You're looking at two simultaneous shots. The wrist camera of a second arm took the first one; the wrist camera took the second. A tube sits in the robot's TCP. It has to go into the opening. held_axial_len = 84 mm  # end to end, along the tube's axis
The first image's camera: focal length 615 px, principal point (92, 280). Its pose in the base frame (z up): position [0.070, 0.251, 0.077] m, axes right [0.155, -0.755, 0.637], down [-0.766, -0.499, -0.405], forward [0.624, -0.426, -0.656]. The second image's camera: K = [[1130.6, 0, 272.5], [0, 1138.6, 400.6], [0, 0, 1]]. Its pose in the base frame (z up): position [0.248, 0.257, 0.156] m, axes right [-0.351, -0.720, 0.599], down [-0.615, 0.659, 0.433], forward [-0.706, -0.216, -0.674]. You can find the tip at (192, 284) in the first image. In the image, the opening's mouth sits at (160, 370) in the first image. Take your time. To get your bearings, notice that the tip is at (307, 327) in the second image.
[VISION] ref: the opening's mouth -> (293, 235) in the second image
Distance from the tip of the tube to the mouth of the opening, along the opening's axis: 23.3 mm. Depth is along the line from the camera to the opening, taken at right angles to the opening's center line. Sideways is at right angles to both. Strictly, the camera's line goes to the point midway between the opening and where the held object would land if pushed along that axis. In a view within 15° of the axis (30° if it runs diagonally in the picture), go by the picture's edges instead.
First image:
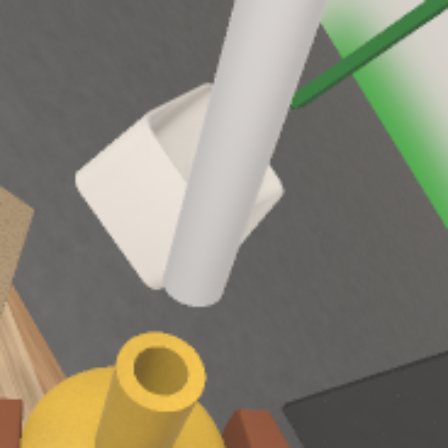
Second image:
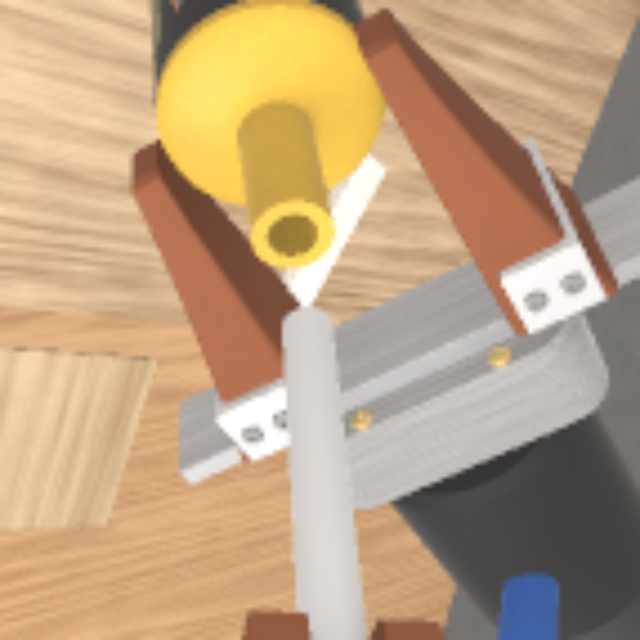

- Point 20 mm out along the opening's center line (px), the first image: (189, 298)
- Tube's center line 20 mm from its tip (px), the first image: (232, 156)
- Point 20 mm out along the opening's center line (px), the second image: (306, 312)
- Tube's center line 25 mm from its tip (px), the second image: (315, 428)
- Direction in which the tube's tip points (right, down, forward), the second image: [-0.02, -0.63, 0.78]
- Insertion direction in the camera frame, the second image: [-0.10, -0.73, 0.68]
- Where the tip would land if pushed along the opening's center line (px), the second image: (291, 237)
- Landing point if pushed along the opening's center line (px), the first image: (158, 370)
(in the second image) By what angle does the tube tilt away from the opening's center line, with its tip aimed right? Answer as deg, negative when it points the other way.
3
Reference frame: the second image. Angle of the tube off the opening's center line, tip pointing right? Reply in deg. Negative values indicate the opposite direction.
3
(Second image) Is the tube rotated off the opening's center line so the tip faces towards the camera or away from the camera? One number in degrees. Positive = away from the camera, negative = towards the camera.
8
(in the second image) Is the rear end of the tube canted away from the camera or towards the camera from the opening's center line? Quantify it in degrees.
8° towards
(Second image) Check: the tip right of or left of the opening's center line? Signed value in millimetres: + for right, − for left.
-0.3
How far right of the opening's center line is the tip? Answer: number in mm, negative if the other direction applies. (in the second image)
-0.3
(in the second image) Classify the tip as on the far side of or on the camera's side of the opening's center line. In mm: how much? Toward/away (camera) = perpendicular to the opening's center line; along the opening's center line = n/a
0.2 mm to the far side
